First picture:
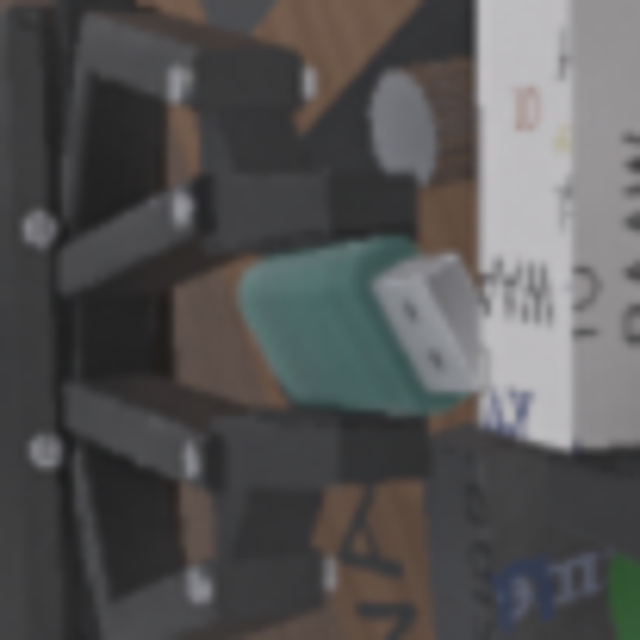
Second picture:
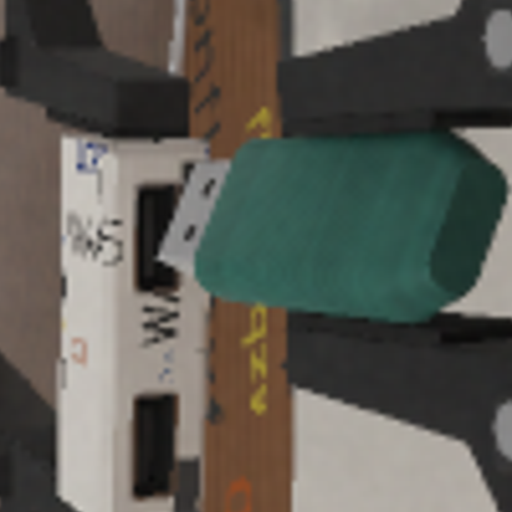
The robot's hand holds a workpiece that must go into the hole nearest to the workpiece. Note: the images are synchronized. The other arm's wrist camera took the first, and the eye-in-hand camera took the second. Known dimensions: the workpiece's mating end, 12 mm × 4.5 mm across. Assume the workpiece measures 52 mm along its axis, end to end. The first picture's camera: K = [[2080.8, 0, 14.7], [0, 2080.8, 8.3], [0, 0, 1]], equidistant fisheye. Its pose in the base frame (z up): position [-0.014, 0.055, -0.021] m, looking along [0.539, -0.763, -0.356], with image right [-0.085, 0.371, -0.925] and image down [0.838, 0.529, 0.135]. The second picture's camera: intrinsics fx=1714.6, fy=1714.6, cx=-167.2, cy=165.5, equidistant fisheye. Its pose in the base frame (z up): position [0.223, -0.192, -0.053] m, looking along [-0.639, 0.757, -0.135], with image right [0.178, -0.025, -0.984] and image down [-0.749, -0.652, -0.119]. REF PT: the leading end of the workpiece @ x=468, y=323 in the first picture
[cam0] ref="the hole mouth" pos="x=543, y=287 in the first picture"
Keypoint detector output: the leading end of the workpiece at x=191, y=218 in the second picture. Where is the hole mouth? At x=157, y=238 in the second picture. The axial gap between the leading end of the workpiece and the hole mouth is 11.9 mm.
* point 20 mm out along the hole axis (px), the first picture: x=435, y=274
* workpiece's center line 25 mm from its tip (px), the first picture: x=367, y=327
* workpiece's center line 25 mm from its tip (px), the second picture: x=306, y=222
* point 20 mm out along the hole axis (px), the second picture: x=228, y=262
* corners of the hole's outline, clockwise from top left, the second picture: x=138, y=186, x=177, y=185, x=176, y=289, x=137, y=291
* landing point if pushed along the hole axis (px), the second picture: x=151, y=206
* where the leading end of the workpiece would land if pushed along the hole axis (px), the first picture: x=534, y=333

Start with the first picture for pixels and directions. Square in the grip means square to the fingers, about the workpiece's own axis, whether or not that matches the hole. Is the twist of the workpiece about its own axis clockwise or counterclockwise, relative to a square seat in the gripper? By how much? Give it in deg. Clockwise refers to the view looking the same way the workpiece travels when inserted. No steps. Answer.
clockwise, 27°

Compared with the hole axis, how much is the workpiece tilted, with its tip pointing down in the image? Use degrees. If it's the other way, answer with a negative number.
-5

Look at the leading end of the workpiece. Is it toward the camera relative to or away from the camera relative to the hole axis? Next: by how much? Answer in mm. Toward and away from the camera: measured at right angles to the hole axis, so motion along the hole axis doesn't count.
toward, 0.2 mm

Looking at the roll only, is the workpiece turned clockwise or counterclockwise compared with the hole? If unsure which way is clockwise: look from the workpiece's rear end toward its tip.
clockwise

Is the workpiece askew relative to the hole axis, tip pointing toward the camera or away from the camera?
toward

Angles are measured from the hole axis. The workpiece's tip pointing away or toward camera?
toward
